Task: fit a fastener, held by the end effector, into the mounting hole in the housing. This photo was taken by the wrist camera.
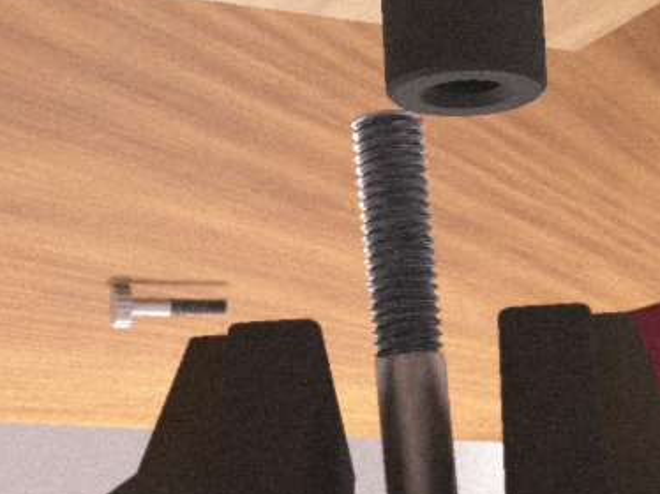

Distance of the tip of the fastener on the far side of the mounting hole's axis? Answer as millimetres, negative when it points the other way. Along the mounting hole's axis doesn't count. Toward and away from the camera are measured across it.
-6.5

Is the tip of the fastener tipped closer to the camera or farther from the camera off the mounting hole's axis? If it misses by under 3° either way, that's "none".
none

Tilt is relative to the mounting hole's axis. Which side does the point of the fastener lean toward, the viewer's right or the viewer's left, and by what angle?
The viewer's left, 2°

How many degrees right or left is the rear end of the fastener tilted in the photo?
2° right.

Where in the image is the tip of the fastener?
(387, 119)

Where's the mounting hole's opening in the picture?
(466, 94)

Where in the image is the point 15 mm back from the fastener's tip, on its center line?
(407, 335)

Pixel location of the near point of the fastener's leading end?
(385, 108)

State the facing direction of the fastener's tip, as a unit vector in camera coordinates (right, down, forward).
[-0.10, -0.99, 0.05]

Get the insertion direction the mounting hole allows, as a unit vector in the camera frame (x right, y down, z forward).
[-0.05, -1.00, 0.05]

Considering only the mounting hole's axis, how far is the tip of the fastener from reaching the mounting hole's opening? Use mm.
3.5 mm

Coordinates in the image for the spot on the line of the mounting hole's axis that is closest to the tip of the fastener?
(469, 140)

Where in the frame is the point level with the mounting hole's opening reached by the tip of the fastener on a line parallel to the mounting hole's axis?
(385, 69)

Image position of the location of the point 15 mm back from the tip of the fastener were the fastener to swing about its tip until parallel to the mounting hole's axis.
(398, 336)
